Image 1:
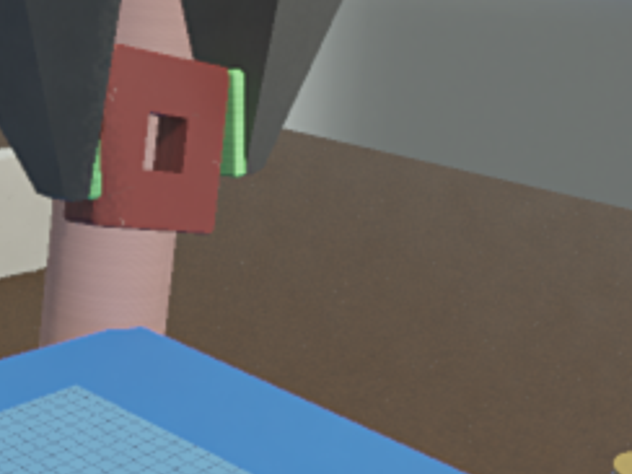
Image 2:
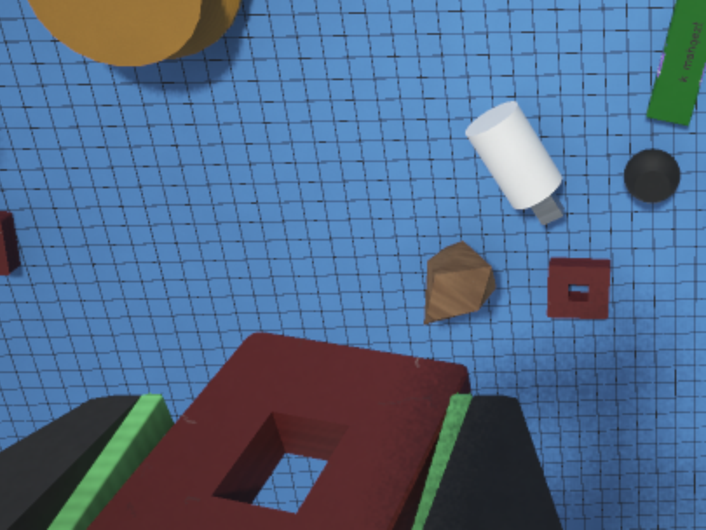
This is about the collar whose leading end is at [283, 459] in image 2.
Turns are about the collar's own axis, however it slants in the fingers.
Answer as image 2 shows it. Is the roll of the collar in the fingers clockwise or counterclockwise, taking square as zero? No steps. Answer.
clockwise
